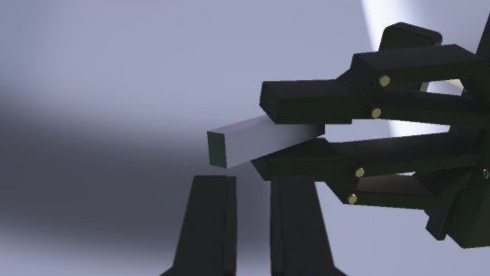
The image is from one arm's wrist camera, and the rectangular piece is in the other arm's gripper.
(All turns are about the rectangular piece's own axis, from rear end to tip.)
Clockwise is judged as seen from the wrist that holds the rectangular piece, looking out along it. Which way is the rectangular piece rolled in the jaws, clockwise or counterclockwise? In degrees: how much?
clockwise, 16°
